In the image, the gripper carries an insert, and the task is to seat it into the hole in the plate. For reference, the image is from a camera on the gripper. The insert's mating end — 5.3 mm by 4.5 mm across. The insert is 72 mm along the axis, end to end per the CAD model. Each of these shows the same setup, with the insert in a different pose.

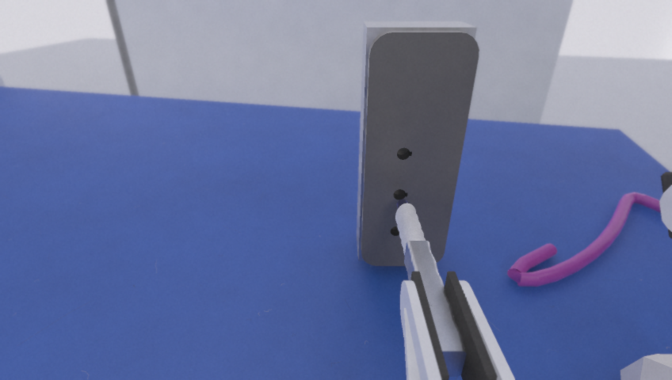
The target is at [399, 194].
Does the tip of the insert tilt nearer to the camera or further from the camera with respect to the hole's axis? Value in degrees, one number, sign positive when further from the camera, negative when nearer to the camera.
0
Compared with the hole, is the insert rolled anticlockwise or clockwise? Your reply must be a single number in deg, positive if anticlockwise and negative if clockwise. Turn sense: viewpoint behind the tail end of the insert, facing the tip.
0
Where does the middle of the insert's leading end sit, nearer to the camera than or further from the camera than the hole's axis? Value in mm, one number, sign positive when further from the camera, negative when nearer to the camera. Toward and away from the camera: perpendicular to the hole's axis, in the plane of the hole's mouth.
0.0
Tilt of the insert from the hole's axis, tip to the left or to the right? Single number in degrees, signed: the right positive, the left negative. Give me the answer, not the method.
0
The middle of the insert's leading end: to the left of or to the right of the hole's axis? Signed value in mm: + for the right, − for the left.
0.0
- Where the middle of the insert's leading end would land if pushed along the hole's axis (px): [399, 194]
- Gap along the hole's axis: 7.3 mm

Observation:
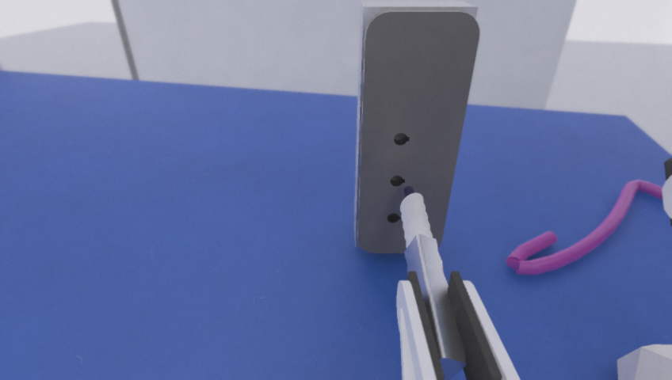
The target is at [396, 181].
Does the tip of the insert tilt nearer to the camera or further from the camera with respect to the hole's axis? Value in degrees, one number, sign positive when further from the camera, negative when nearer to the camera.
-4
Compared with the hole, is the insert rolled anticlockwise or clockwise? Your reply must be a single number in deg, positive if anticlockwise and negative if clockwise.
-21
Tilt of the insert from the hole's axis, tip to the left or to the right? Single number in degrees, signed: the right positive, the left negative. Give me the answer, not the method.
+3
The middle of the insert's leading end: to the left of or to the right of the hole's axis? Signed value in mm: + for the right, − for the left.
+3.6
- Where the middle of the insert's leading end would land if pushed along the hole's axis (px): [406, 181]
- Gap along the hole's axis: 7.4 mm

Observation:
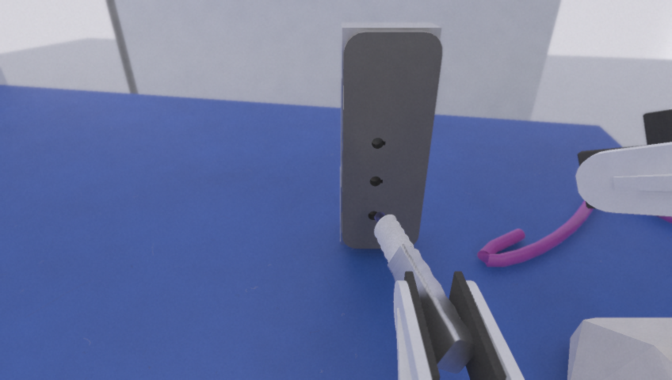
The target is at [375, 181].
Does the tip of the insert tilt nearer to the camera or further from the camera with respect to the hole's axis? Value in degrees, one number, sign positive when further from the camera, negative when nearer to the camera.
+4
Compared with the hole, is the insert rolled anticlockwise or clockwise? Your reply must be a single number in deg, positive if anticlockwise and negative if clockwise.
-29
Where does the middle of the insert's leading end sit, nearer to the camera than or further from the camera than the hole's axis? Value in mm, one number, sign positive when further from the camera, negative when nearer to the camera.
+3.5
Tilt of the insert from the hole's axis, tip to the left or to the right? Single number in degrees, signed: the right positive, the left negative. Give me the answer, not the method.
-9
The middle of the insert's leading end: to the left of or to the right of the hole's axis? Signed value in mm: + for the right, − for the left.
-1.0
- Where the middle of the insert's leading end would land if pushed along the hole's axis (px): [374, 188]
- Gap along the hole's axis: 23.6 mm

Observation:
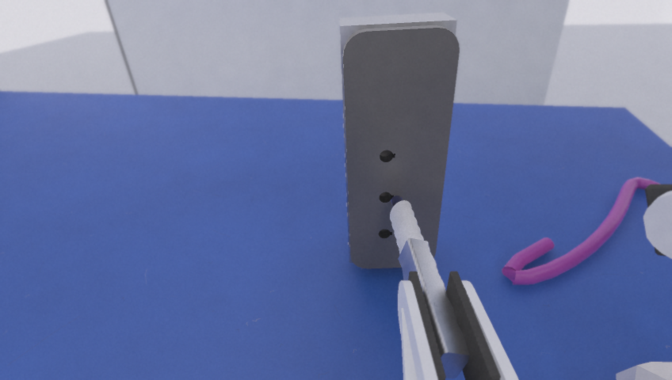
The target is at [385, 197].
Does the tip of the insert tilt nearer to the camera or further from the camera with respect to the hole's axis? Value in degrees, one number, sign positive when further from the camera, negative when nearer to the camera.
0
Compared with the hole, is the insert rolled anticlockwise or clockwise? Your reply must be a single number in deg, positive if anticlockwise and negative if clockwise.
-18
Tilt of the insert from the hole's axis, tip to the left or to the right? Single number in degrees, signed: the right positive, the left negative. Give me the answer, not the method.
-2
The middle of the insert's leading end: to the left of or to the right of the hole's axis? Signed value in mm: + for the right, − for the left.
+4.1
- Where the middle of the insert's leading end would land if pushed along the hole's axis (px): [395, 197]
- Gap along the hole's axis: 2.1 mm

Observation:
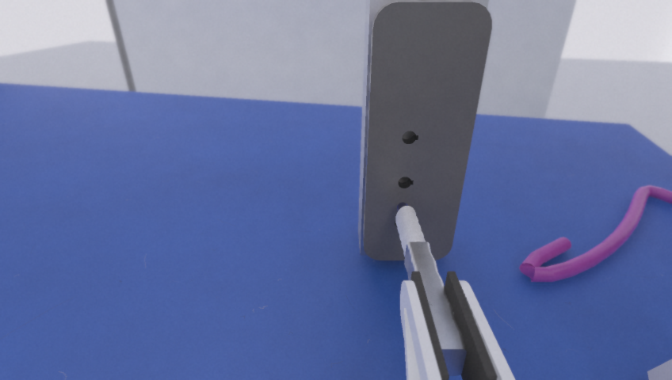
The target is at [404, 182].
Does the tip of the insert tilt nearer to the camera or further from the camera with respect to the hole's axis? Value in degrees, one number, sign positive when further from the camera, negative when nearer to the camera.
+1
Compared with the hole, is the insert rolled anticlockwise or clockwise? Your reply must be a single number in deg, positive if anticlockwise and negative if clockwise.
0
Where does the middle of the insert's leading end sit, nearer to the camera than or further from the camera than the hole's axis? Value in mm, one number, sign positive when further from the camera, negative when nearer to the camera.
+10.2
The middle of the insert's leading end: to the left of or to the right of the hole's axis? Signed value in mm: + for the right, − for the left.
-3.7
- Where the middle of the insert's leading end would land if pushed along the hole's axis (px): [402, 206]
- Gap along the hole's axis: 0.2 mm

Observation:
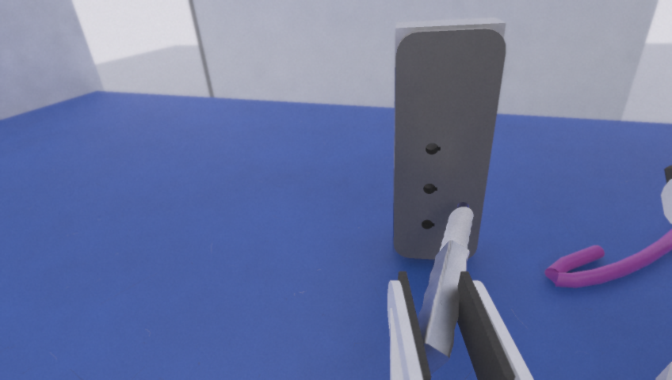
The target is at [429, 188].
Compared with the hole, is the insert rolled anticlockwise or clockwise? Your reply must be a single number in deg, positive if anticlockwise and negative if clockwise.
-27
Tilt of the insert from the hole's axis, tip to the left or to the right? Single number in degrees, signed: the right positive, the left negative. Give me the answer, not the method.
+13
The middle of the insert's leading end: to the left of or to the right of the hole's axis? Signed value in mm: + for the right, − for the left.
+12.0
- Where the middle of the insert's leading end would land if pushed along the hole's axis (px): [459, 188]
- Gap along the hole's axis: 14.6 mm

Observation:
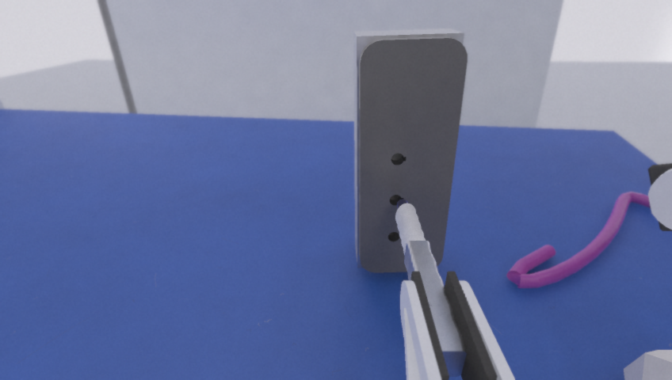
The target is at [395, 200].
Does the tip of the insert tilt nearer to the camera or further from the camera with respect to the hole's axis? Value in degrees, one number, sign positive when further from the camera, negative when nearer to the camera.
-1
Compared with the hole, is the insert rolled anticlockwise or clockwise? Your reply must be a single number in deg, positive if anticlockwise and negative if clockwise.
-2
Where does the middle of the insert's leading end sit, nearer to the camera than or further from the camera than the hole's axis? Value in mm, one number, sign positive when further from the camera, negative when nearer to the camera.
-1.6
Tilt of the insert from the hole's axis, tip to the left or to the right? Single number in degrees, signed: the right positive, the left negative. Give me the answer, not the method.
+1
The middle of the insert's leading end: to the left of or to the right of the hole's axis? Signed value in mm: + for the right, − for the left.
+2.1
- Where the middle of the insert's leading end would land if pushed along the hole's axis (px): [399, 195]
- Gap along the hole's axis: 7.0 mm
